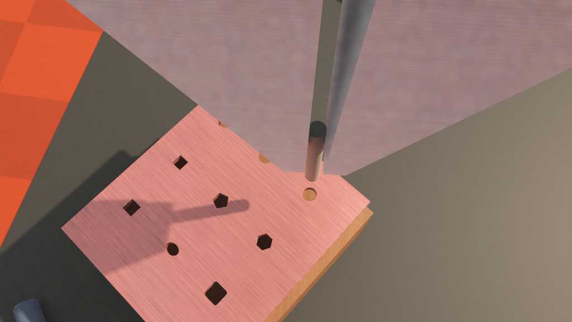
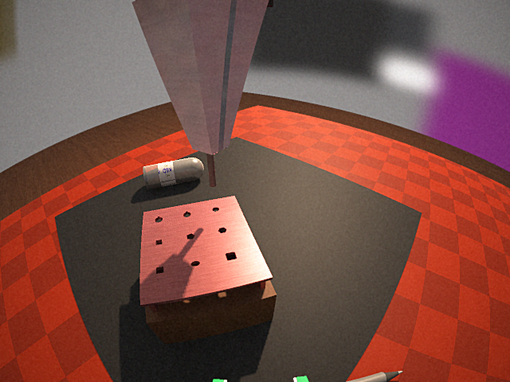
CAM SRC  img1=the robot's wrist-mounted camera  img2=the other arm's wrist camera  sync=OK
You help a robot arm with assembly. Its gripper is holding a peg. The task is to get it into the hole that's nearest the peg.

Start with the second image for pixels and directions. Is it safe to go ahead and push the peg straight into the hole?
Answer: Yes. It's lined up and straight, so push it straight in.
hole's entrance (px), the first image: (309, 194)
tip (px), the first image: (312, 174)
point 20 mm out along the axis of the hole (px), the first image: (311, 174)
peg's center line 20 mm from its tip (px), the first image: (314, 149)
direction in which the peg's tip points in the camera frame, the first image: [0.02, 0.35, 0.94]
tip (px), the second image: (213, 185)
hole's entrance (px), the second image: (215, 209)
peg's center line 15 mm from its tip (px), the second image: (211, 164)
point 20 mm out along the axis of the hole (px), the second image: (213, 185)
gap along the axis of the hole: 20 mm
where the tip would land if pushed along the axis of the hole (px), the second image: (215, 209)
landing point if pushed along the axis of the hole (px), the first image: (309, 194)
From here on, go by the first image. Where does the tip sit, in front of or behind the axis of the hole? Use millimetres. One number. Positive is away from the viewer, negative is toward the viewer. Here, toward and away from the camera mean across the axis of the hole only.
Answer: 0
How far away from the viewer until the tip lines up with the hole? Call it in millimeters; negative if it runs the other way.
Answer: 0
